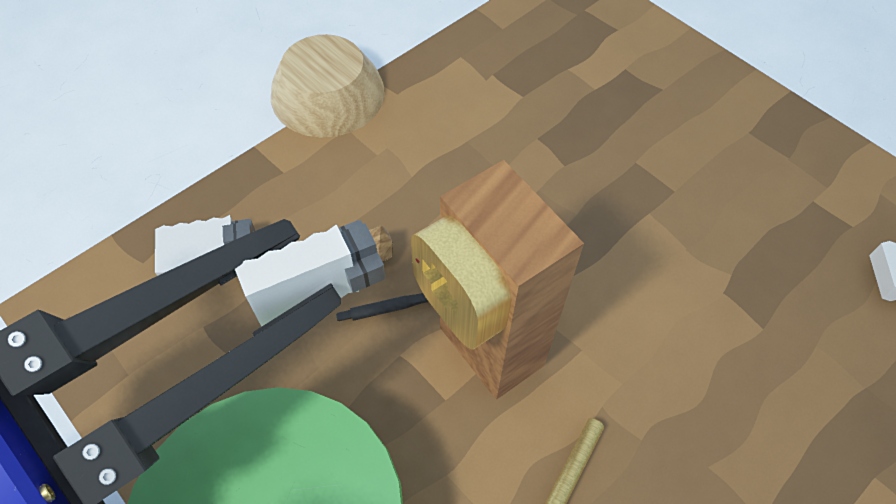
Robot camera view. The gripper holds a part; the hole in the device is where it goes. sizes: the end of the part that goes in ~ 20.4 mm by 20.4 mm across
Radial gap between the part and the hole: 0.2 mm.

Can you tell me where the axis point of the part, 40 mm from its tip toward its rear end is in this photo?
(261,294)

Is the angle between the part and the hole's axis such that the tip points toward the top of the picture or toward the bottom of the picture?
down

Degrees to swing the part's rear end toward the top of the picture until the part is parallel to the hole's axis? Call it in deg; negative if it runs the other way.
-8

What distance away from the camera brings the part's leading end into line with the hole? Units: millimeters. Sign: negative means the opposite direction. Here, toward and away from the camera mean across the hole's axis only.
-1.5

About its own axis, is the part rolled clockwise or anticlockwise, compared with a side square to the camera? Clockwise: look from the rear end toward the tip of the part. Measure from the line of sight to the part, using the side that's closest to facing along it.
anticlockwise

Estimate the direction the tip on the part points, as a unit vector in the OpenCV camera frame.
[0.89, -0.38, 0.24]

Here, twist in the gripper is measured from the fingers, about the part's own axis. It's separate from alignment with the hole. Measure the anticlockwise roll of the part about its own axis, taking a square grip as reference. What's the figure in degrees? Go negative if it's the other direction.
26

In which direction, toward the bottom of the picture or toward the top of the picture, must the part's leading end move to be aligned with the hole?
down

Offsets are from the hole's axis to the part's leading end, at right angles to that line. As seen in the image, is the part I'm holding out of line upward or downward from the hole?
upward

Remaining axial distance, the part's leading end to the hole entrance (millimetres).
12.7 mm

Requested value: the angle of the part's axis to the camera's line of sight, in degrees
82 degrees

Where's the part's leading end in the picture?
(373,248)

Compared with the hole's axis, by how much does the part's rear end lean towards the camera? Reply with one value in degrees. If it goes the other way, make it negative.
-5

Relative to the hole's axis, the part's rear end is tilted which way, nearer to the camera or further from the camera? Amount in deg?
further, 5 degrees

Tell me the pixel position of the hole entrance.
(439,287)
